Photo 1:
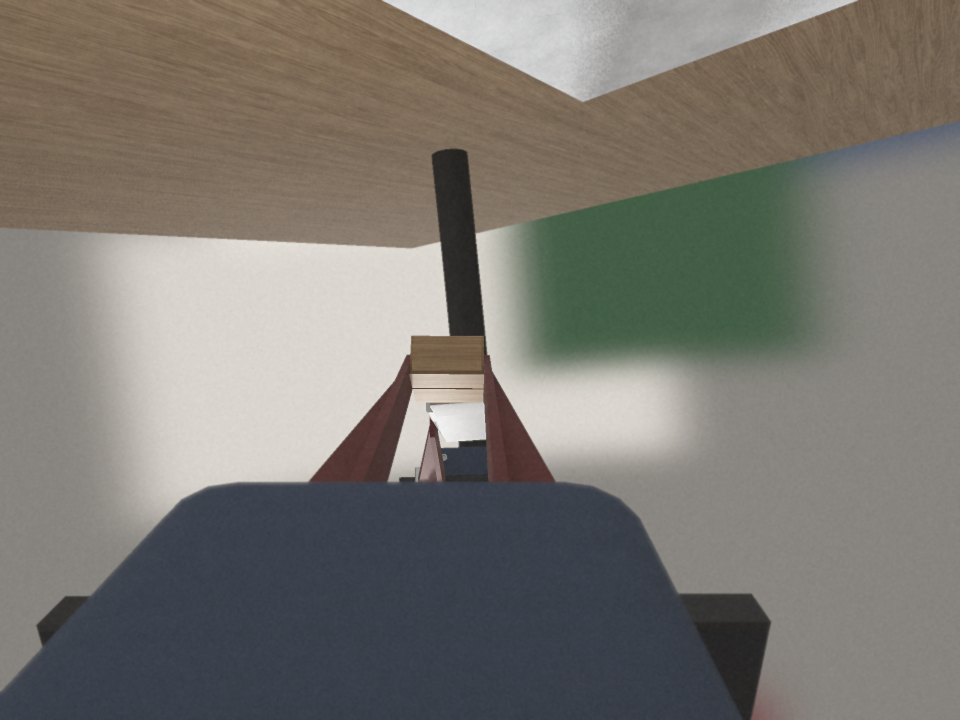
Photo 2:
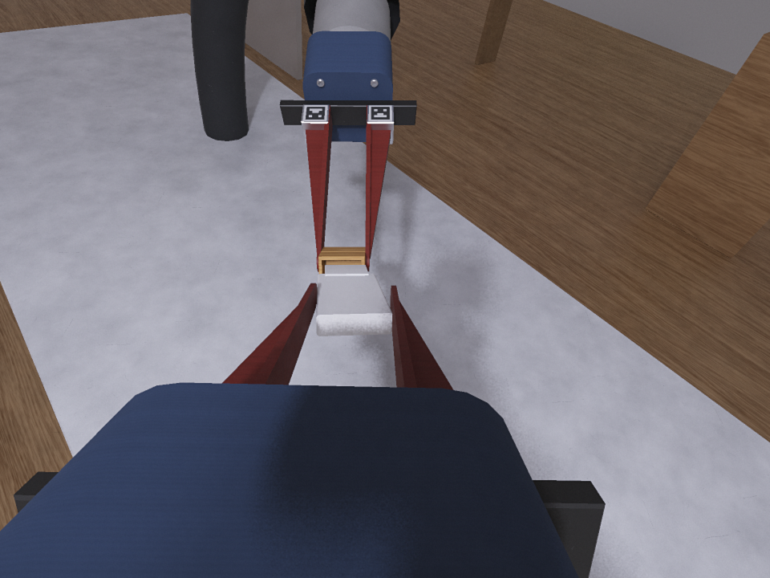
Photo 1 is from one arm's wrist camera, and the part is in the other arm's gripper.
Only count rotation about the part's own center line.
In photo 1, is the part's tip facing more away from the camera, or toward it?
toward
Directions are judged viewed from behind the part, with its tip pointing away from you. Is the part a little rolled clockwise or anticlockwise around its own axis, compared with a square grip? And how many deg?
0.3° clockwise
